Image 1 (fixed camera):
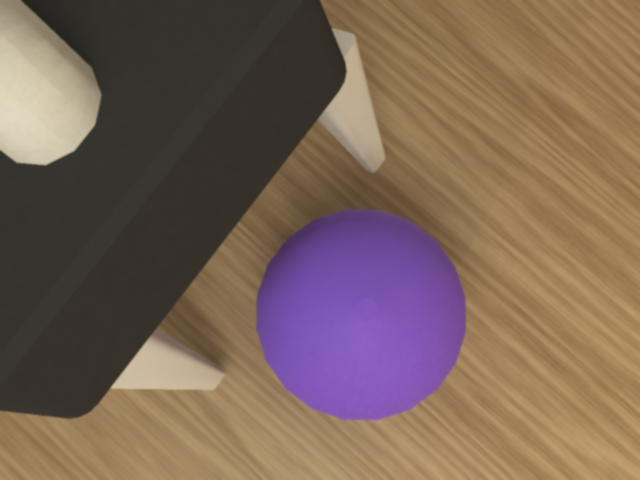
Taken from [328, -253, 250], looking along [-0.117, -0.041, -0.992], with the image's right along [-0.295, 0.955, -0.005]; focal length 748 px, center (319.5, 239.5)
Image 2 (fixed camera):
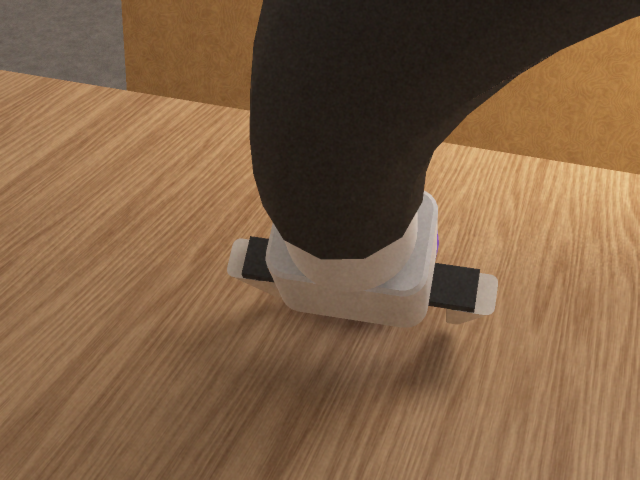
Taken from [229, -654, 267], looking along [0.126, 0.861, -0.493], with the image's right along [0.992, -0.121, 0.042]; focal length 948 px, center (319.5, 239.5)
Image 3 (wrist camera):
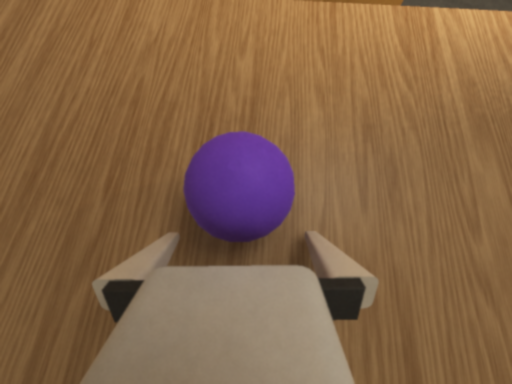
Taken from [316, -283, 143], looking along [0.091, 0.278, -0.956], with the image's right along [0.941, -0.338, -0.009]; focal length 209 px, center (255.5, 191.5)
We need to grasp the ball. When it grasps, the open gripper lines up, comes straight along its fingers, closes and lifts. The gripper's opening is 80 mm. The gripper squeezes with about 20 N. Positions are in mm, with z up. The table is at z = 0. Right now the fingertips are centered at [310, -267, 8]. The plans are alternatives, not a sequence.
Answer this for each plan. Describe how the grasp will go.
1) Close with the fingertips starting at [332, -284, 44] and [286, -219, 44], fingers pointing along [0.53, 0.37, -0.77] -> It slips out of the fingers as they lift.
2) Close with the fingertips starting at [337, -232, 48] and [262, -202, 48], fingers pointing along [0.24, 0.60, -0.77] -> A finger hits the ball on the way in.
